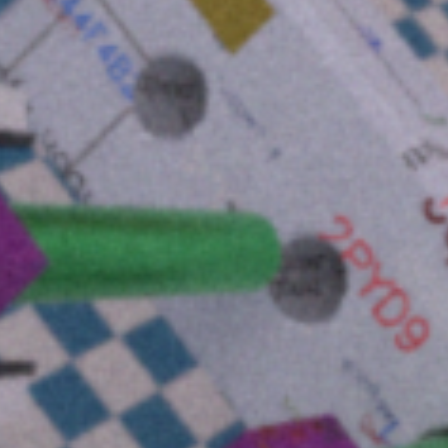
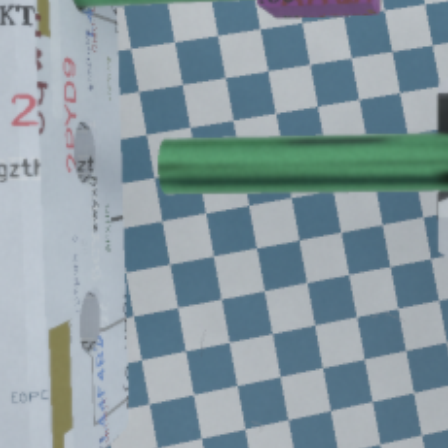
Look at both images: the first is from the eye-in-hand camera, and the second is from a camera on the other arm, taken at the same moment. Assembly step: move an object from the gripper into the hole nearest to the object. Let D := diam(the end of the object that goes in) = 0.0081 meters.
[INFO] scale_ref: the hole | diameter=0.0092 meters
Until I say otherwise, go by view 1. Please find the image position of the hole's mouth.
(304, 280)

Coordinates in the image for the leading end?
(244, 252)

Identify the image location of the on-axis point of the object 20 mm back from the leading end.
(128, 252)

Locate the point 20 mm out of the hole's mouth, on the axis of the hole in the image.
(204, 283)

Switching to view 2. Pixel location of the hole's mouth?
(87, 152)

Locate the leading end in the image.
(166, 166)

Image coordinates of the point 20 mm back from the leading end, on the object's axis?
(303, 164)

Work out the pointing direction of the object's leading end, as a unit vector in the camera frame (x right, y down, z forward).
[-0.99, 0.01, 0.16]

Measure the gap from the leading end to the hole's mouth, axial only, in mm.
12.6

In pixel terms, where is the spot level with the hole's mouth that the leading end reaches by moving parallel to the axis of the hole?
(83, 167)

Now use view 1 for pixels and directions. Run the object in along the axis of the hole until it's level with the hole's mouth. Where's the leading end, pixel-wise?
(304, 251)

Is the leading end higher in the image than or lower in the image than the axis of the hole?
higher

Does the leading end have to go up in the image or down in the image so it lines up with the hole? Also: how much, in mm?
2.9 mm down

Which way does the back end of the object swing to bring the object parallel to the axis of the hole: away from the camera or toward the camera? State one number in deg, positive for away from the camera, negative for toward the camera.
0.0

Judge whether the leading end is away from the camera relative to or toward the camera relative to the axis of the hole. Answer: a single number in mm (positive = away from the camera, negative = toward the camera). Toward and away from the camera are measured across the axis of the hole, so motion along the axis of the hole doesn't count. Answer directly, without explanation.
-0.1

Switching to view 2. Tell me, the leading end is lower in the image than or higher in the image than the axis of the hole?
lower

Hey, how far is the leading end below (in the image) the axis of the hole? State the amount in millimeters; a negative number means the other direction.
2.3

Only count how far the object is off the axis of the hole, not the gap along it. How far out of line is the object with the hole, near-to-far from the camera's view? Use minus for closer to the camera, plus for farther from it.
-1.9 mm
